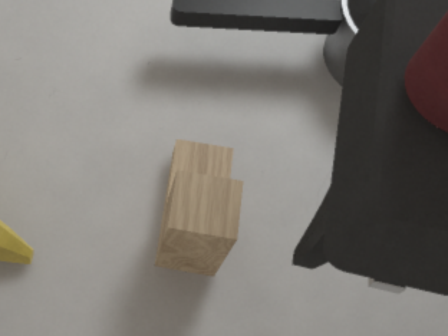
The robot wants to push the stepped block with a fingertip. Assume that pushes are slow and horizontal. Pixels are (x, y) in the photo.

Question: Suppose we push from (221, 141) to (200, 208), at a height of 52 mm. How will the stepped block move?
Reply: It slides along with almost no turn.
